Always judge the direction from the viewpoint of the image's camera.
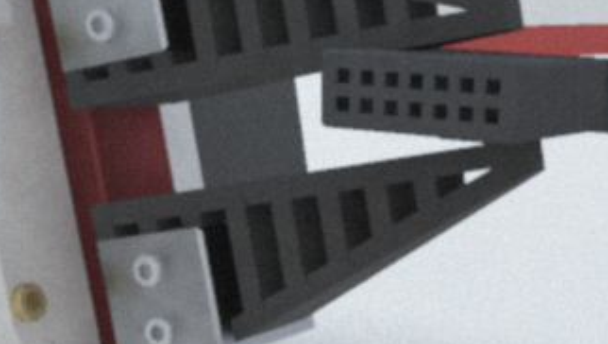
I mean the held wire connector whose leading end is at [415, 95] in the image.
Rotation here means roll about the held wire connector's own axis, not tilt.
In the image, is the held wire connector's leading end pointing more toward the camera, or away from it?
Toward
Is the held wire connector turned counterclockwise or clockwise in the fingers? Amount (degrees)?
13 degrees clockwise
